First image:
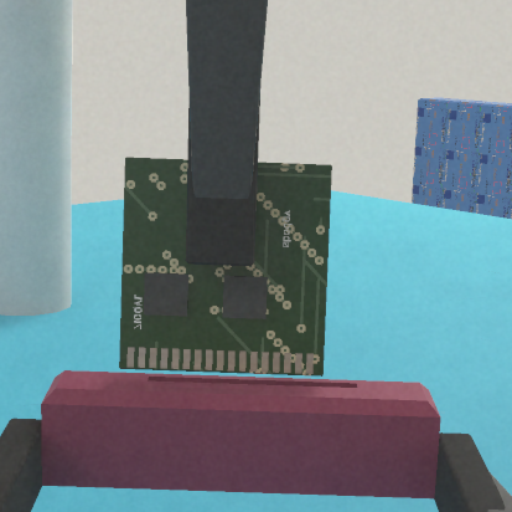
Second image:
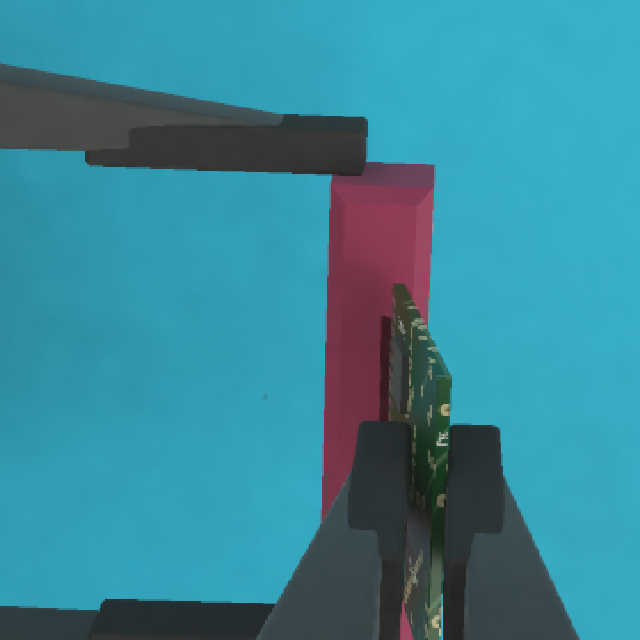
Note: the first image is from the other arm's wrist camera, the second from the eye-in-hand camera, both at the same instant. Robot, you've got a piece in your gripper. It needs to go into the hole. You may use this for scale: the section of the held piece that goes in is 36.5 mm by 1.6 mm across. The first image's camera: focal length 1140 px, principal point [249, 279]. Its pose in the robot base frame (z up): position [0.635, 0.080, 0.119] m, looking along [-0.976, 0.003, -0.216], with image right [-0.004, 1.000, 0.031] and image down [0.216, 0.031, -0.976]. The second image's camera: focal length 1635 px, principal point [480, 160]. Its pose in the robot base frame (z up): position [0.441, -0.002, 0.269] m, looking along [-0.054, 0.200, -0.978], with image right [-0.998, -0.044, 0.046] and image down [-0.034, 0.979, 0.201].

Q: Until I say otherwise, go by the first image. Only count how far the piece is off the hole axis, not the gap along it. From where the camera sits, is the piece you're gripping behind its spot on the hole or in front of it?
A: Behind
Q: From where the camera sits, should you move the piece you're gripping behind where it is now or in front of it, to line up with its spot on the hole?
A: In front
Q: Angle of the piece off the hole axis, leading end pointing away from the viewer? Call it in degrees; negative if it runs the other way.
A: -10
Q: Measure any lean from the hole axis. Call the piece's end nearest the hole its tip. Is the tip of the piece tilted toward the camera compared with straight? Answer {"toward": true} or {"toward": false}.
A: {"toward": true}
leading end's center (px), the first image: [221, 372]
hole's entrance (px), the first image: [252, 382]
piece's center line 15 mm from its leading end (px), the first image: [224, 288]
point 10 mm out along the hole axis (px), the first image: [254, 328]
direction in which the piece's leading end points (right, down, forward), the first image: [-0.04, 1.00, 0.08]
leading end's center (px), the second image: [393, 412]
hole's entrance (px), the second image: [386, 447]
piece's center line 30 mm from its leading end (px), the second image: [427, 503]
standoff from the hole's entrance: 1 mm
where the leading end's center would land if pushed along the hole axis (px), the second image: [394, 408]
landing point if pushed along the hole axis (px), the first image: [221, 379]
